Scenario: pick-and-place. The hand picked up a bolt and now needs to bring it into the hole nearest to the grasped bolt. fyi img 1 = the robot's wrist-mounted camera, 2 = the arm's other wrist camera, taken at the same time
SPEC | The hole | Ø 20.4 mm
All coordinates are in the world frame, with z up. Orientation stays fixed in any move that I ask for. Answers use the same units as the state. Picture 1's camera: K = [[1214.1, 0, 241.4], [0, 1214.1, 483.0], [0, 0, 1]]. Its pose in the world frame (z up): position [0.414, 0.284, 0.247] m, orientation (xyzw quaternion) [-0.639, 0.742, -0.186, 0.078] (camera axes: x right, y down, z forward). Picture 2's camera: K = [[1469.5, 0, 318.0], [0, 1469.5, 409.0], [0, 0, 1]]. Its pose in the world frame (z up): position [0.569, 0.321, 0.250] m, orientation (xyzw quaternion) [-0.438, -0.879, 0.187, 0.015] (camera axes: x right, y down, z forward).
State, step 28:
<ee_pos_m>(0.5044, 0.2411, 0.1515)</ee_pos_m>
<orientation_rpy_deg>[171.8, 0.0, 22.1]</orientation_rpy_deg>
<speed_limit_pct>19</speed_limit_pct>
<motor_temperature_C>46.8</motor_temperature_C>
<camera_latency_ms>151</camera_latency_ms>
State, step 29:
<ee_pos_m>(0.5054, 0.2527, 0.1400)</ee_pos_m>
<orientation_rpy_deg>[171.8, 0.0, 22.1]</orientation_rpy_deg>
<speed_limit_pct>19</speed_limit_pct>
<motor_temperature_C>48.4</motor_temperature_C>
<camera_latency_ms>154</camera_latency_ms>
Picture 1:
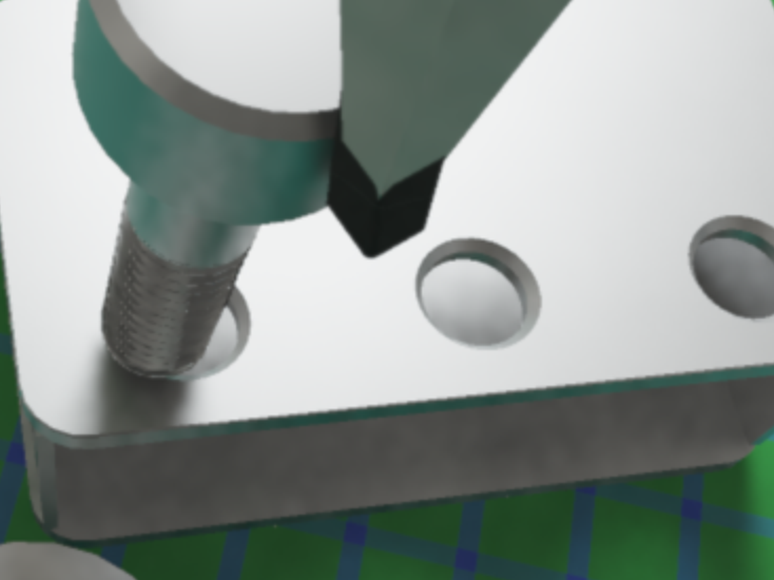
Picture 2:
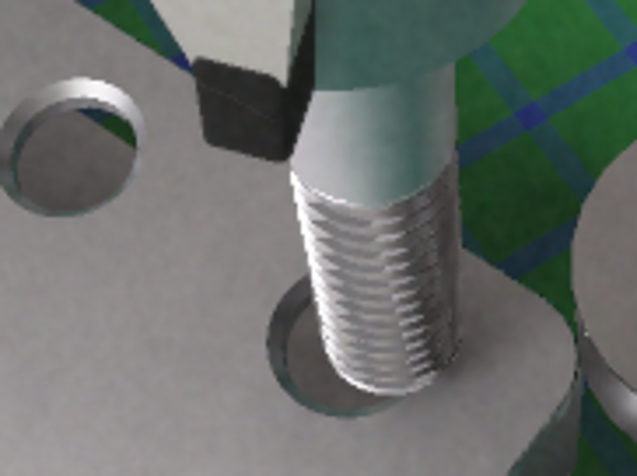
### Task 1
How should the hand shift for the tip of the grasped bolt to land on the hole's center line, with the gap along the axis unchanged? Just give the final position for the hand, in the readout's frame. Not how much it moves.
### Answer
(0.5081, 0.2469, 0.1400)
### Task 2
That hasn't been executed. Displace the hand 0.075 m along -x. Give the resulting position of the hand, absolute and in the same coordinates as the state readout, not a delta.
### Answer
(0.4304, 0.2527, 0.1400)
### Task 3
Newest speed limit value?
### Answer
19%
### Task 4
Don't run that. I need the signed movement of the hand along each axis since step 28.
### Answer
(0.0010, 0.0116, -0.0115)
